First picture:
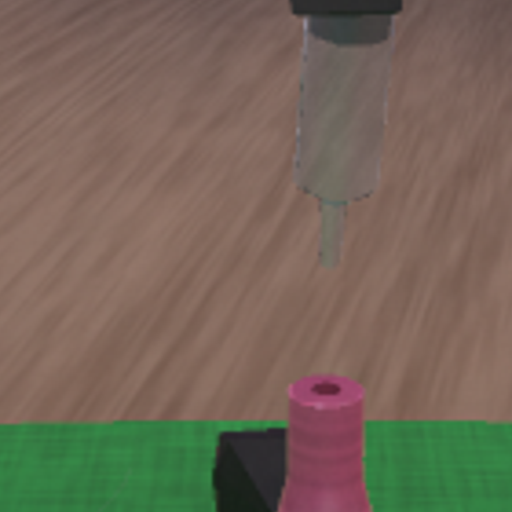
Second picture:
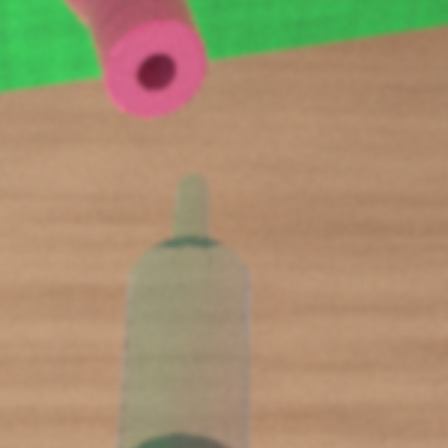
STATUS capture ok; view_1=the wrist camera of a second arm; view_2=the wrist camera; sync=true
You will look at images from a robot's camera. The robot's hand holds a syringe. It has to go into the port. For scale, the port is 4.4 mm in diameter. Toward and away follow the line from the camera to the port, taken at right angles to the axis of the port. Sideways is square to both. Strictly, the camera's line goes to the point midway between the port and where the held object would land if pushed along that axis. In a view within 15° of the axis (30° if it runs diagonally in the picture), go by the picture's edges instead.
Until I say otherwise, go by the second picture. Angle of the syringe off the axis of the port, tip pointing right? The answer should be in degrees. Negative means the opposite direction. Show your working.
Tip at [193, 186]
30 mm back along its center line: [183, 421]
If it were straight, that would be at [262, 401]
The difference has a component of 81.6 px left
At about 11.87 px/mm, that's 81.6 / 11.87 = 6.9 mm
Its back end leans asin(6.9 / 30) = 13° that way, so its tip points right
=> 13
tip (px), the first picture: [329, 262]
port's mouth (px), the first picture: [326, 389]
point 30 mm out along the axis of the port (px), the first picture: [328, 189]
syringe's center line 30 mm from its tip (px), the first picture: [345, 69]
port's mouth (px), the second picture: [156, 72]
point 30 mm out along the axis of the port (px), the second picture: [215, 254]
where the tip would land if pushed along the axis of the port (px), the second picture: [156, 74]
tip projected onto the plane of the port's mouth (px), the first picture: [327, 388]
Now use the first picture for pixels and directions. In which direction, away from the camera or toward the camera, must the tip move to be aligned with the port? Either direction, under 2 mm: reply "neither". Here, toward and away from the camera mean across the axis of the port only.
neither
